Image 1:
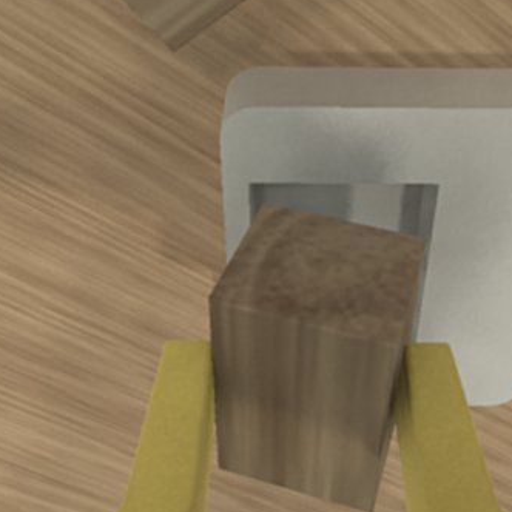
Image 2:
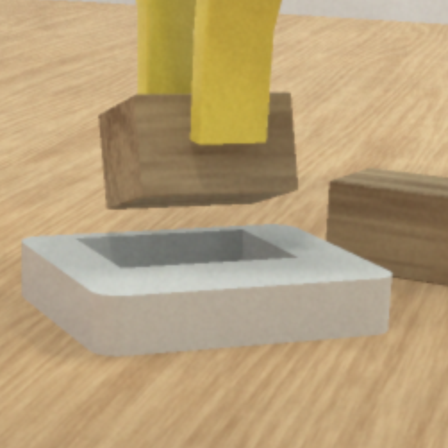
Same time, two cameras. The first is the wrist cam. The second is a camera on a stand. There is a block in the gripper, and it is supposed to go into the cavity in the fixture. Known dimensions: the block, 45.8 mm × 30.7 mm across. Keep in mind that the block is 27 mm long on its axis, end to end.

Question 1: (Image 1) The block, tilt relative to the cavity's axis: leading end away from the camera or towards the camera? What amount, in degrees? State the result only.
1.9° away
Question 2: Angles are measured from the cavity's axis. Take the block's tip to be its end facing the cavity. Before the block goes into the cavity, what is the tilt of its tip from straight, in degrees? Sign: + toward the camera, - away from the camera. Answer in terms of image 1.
-1.9°
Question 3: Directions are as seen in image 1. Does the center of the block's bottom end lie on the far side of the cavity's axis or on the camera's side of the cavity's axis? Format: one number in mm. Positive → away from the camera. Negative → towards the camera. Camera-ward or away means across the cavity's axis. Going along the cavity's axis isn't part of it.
-5
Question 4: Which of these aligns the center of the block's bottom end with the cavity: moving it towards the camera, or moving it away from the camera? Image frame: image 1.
away
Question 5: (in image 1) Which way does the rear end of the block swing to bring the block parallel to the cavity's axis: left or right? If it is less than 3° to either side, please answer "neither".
right
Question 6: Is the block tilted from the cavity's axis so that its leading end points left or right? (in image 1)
right
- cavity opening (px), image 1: (338, 281)
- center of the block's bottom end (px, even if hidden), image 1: (337, 308)
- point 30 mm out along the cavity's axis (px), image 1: (346, 394)
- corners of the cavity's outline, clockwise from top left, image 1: (248, 182), (439, 183), (413, 362), (254, 362)
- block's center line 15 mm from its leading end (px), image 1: (315, 364)
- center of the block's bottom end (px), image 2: (201, 200)
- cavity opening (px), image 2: (185, 247)
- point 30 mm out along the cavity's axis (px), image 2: (188, 139)
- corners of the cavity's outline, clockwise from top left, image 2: (74, 238), (243, 229), (298, 257), (121, 268)
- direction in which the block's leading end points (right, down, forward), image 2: [0.08, 0.99, 0.08]
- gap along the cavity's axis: 13 mm
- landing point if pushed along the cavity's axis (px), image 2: (200, 245)
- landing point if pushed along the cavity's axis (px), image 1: (334, 264)
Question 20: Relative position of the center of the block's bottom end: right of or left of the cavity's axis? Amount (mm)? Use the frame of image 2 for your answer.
4 mm right
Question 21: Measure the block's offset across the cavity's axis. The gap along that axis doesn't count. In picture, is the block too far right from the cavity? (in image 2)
Yes
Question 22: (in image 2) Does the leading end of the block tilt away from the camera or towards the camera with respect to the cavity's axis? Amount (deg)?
16.6° towards
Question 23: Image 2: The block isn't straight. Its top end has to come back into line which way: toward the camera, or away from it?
toward
